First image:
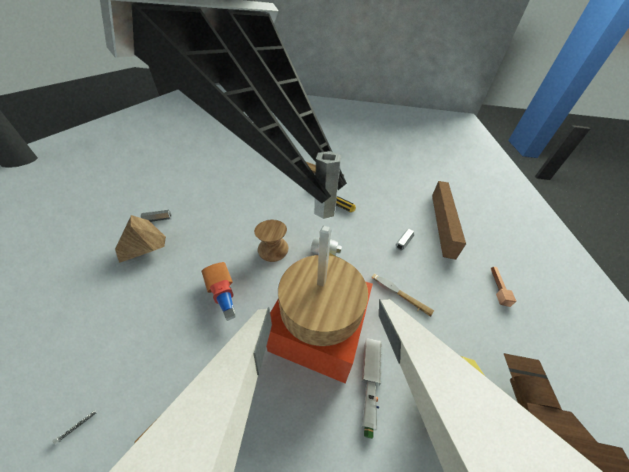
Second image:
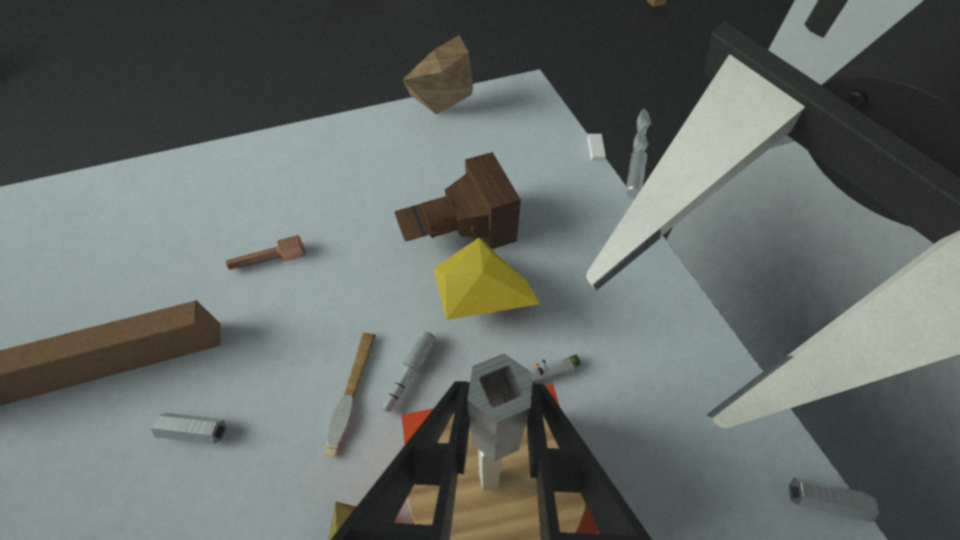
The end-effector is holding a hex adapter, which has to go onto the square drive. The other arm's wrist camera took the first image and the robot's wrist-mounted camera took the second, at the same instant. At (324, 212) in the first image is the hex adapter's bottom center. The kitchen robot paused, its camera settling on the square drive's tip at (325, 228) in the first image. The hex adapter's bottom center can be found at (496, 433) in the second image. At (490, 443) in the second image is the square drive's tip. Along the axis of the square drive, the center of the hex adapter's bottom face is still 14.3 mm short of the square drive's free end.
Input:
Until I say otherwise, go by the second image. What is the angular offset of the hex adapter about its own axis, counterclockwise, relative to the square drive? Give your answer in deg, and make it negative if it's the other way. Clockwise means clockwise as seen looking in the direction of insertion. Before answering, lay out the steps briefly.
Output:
Across its bottom, its midline runs from (473, 443) to (519, 423)
Matched to the square drive, that would run from (472, 438) to (521, 428)
So it's rolled about 11° counterclockwise
Final answer: 11
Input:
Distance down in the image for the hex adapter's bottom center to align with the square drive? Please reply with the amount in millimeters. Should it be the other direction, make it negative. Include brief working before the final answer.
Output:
Bottom at (496, 433), square drive at (490, 443)
Gap along the axis ≈ 14.3 mm
Pushed straight on, it lands at (495, 446)
Its miss has a component of 2.8 px down in the image
Scale that way ≈ 3.63 px/mm
Offset = 2.8 / 3.63 = 0.8 mm
Final answer: -0.8
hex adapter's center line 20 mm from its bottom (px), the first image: (326, 183)
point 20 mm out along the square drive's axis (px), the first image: (327, 203)
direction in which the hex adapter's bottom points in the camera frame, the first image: [-0.05, 0.73, 0.69]
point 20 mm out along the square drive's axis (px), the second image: (491, 424)
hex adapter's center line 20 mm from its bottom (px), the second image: (498, 410)
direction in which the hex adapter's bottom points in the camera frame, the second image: [0.01, 0.56, 0.83]
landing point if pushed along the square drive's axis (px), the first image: (323, 229)
